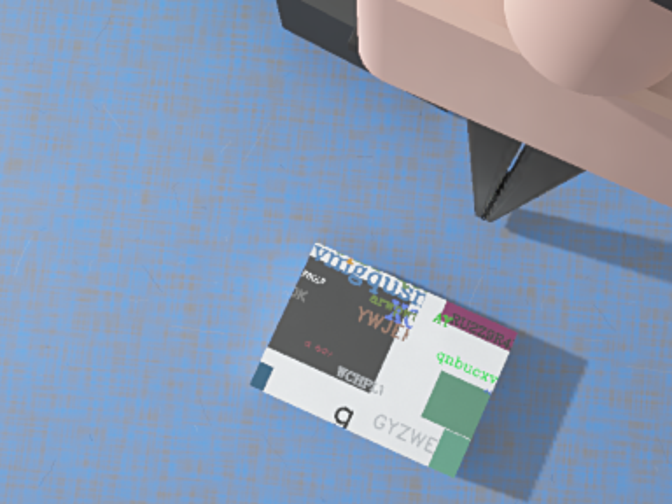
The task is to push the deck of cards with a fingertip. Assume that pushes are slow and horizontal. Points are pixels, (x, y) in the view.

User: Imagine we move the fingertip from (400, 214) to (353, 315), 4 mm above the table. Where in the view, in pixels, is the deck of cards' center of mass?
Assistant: (383, 360)

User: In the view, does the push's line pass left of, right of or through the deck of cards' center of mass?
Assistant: Left of it

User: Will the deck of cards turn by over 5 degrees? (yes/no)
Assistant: yes
